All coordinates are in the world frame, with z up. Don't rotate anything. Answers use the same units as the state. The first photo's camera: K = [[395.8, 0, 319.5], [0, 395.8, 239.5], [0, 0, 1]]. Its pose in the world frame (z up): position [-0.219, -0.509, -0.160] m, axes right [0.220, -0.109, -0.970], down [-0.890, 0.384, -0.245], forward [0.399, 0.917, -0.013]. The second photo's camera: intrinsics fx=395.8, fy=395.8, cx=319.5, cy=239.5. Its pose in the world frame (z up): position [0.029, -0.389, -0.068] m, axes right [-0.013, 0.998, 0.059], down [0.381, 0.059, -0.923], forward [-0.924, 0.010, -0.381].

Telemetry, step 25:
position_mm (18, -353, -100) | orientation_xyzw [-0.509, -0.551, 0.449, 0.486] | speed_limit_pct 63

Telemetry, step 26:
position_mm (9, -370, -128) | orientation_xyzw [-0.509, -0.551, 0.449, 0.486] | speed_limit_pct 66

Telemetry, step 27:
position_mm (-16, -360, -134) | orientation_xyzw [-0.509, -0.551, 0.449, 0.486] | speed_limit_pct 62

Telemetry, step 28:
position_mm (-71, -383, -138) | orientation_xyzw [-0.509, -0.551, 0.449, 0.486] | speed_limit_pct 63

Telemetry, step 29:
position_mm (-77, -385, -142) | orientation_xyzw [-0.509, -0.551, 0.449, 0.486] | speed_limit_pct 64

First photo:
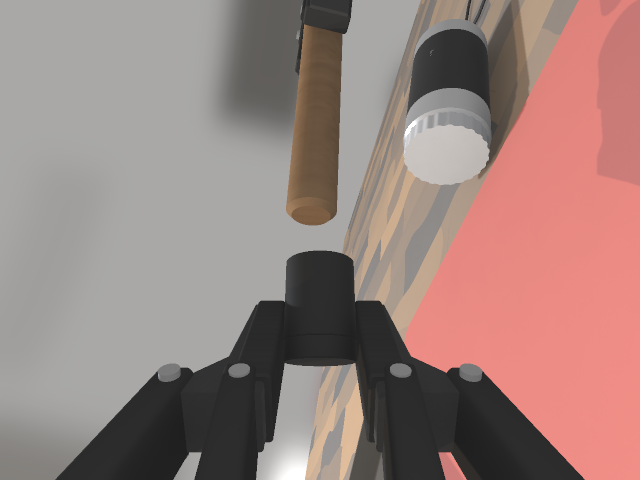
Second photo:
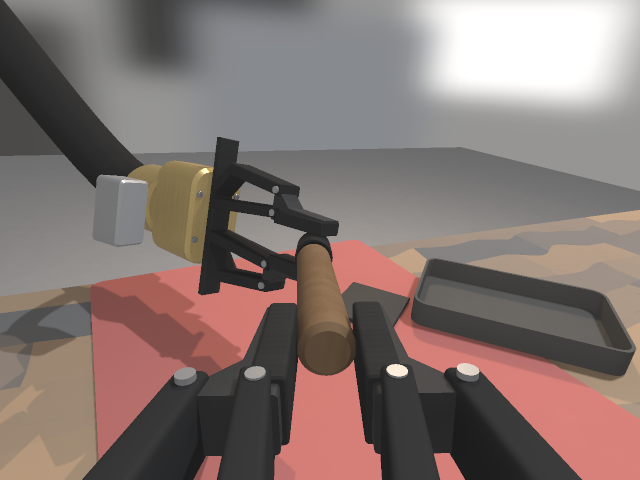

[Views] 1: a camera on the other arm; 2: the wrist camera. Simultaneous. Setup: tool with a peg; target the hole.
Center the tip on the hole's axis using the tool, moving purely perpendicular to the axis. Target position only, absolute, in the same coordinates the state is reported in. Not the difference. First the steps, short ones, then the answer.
Now at (-77, -385, -142)
Move by (1, 0, -3)
x: -77 + 1 = -76
y: -385 + 0 = -385
z: -142 - 3 = -145
=> (-76, -385, -145)
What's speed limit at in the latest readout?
64%
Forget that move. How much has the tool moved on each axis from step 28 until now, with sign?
(-6, -2, -4)
